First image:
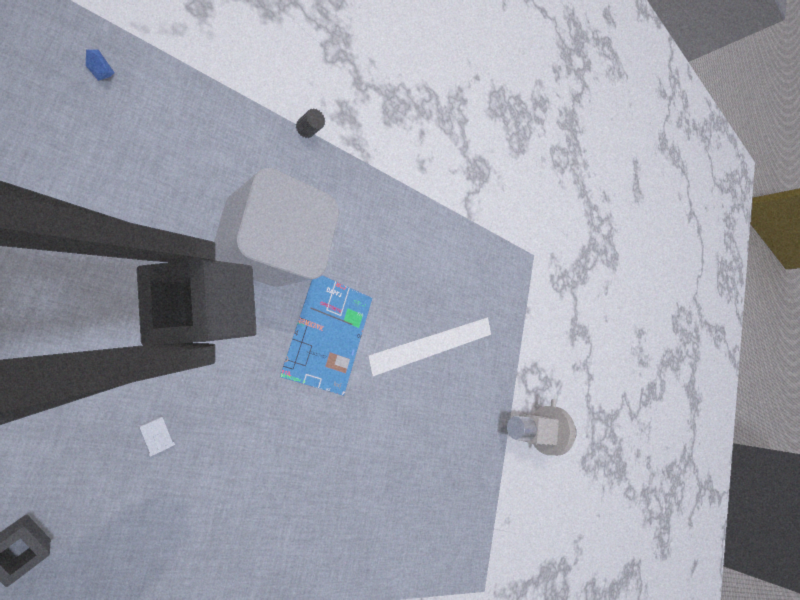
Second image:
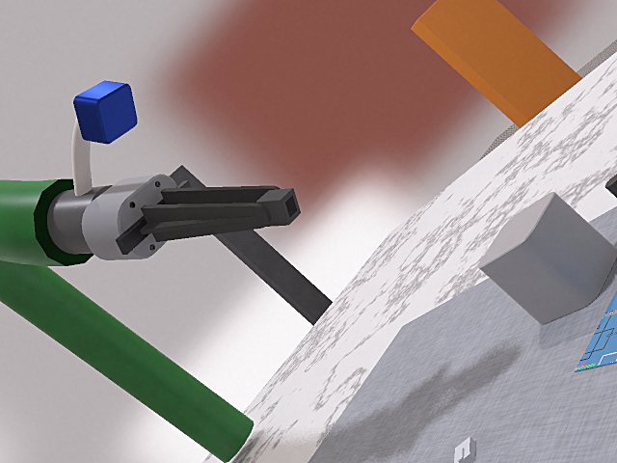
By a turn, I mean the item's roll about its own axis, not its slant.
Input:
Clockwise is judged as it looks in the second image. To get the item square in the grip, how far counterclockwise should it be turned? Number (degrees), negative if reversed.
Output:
4

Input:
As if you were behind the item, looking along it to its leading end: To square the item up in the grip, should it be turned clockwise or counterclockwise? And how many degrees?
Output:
Clockwise, 4°
